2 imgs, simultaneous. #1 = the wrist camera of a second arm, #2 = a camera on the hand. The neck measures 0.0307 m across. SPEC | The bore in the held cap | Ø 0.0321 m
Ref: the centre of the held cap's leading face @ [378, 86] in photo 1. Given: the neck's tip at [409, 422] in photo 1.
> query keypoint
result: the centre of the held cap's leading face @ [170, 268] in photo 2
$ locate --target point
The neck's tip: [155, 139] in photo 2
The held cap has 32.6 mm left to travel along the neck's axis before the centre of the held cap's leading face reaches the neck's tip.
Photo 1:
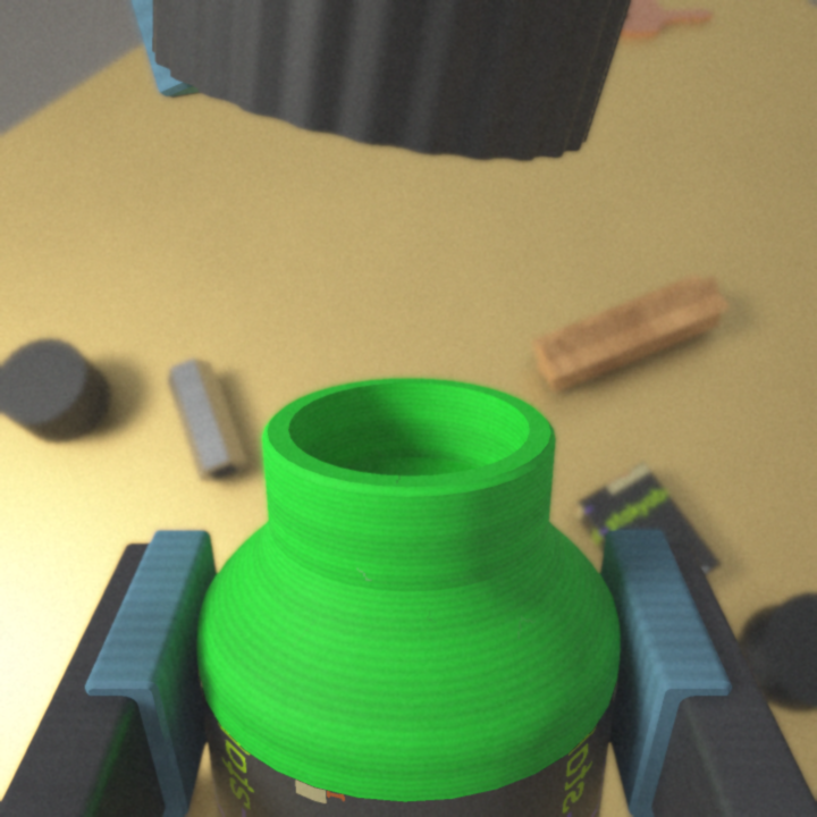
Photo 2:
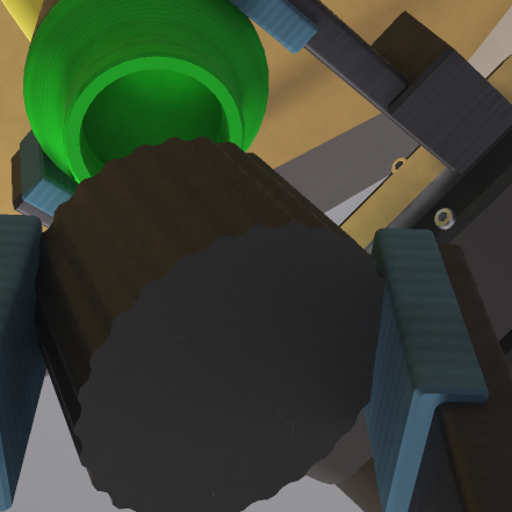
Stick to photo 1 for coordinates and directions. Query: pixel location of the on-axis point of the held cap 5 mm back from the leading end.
[388, 23]
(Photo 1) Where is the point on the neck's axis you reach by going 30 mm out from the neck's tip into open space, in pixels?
[409, 118]
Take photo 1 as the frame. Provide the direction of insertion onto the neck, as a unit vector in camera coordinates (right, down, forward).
[0.00, 0.93, 0.36]
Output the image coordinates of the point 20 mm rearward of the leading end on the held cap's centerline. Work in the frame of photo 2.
[237, 364]
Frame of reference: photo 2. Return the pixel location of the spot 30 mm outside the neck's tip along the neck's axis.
[168, 233]
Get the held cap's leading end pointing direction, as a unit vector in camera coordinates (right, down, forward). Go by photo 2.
[-0.41, -0.33, 0.85]
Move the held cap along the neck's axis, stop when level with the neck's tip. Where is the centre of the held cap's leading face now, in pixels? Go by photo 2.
[155, 159]
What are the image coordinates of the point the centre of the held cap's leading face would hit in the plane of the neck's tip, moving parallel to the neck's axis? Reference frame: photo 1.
[382, 431]
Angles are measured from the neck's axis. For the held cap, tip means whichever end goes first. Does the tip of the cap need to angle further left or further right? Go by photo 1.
Further right
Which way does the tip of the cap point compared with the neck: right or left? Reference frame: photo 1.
Left
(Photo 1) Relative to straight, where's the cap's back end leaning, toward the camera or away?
It's leaning toward the camera.
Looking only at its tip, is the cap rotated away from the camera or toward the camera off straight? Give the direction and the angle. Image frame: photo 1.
Away from the camera, 13°
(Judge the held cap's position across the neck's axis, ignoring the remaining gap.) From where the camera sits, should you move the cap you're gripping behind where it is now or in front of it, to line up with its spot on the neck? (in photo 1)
Behind
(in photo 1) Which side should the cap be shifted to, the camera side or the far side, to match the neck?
The far side, 2.3 mm.
